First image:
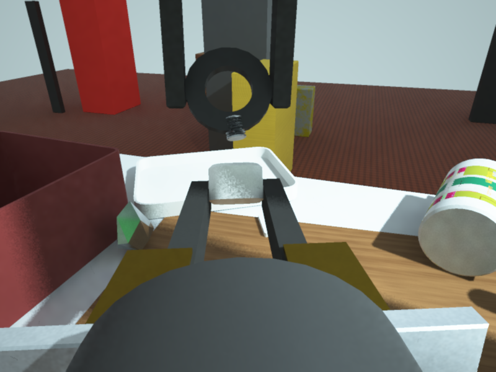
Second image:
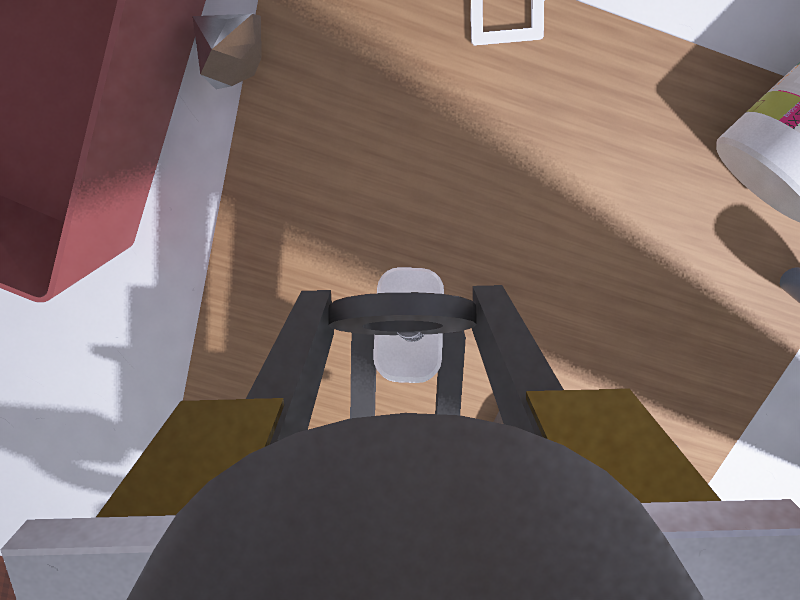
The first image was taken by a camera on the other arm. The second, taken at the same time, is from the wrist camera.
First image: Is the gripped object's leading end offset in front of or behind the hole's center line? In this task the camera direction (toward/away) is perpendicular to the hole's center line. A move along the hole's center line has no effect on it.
In front

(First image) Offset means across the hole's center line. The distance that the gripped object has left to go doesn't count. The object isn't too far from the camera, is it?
No, it isn't.

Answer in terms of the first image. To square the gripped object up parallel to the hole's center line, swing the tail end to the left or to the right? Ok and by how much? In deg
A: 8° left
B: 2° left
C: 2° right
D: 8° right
D

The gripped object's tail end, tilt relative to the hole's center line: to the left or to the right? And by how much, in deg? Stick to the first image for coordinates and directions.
Left, 8°
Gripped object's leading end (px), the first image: [236, 138]
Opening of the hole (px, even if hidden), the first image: [237, 168]
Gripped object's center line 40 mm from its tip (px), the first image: [223, 61]
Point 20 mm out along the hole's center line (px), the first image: [236, 129]
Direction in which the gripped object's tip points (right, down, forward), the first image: [0.17, 0.98, -0.10]
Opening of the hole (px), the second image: [412, 327]
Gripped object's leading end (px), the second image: [412, 327]
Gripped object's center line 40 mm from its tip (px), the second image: [394, 307]
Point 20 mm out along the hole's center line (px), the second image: [412, 319]
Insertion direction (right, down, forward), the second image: [0.01, 0.18, 0.98]
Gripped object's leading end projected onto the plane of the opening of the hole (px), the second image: [411, 332]
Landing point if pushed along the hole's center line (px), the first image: [237, 168]
